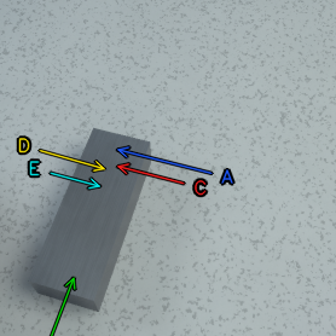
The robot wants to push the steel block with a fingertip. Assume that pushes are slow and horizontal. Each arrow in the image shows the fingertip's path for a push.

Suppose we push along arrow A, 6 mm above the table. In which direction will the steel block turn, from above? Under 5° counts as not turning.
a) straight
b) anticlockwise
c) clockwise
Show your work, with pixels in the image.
The push goes from [211, 173] to [118, 149].
In the image, it goes mostly left.
The center of mass is at [96, 215]. Projected to the push's height, it's at [97, 219].
The push's line passes above the center of mass.
Pushing left, above the center of mass, turns it counterclockwise.
Answer: b
